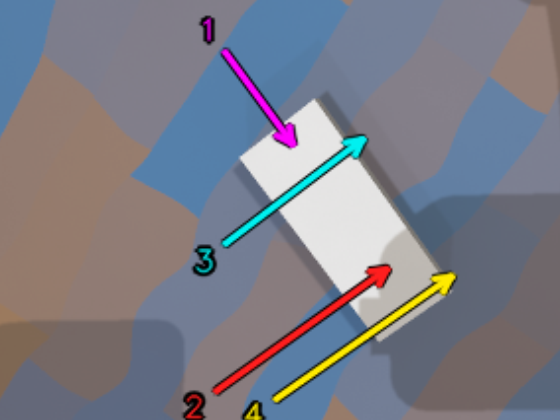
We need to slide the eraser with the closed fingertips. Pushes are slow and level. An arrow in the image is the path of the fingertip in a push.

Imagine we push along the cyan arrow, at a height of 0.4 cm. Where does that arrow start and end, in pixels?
From (225, 243) to (362, 139)

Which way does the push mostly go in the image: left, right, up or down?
right

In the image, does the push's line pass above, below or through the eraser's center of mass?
Above it

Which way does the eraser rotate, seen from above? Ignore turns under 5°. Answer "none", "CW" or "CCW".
CW
